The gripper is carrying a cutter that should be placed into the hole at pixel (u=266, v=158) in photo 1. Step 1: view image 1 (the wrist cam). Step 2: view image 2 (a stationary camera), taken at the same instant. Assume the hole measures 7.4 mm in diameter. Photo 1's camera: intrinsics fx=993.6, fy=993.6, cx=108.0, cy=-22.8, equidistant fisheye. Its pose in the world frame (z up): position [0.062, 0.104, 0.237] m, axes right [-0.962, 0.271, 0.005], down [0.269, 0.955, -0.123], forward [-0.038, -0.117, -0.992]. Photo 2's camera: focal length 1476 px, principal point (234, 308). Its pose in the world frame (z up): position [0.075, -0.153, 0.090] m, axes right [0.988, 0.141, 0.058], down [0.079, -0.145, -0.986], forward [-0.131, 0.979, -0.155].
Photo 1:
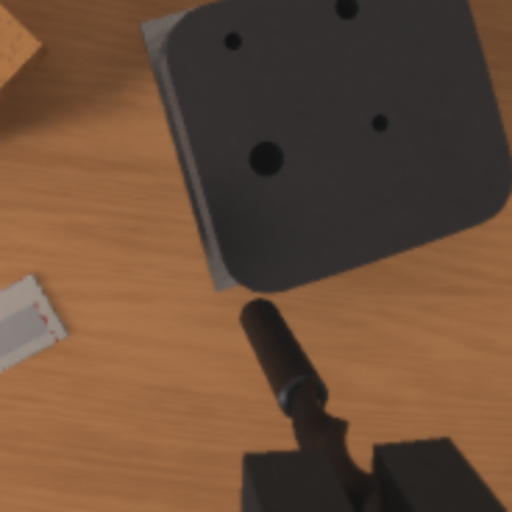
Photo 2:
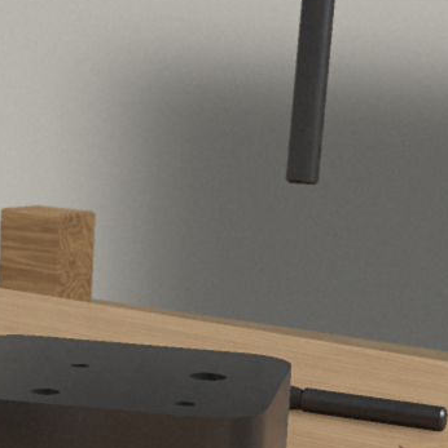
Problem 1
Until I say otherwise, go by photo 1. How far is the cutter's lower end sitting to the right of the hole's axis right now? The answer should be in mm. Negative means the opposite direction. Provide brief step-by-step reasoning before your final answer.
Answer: Leading end at (258, 315), hole at (266, 158)
Gap along the axis ≈ 37.1 mm
Pushed straight in, it lands at (231, 278)
Its miss has a component of 34.6 px to the left
Scale that way ≈ 4.76 px/mm
Offset = 34.6 / 4.76 = 7.3 mm
So: -7.3
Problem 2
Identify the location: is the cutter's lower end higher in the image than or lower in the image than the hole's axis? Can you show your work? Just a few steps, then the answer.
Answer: Leading end at (258, 315), hole at (266, 158)
Gap along the axis ≈ 37.1 mm
Pushed straight in, it lands at (231, 278)
Its miss has a component of 118.9 px toward the bottom of the picture
Scale that way ≈ 4.75 px/mm
Offset = 118.9 / 4.75 = 25.0 mm
So: lower
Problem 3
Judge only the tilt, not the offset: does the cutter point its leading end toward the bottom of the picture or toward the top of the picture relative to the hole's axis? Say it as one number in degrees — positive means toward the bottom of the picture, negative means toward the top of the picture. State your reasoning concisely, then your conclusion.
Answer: Leading end at (258, 315)
50 mm back along its center line: (320, 428)
If it were straight, that would be at (320, 399)
The difference has a component of 29.0 px toward the bottom of the picture
At about 7.5 px/mm, that's 29.0 / 7.5 = 3.9 mm
Its tail end leans asin(3.9 / 50) = 4° that way, so its leading end points toward the top of the picture
So: -4
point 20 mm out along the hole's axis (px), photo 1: (283, 164)
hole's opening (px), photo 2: (207, 376)
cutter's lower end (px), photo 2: (301, 184)
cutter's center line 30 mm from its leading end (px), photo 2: (315, 36)
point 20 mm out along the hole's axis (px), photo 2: (213, 274)
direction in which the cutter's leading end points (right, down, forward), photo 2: [-0.09, 0.99, 0.08]
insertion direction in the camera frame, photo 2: [-0.06, 0.99, 0.15]
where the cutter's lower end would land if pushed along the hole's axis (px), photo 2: (290, 361)
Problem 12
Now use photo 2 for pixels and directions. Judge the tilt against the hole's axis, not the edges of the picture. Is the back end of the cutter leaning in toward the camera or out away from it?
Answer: away
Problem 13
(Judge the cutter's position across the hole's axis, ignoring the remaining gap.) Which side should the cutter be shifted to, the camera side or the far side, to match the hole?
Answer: The camera side, 20.3 mm.
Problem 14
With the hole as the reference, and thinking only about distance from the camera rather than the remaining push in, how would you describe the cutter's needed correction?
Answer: Closer to the camera
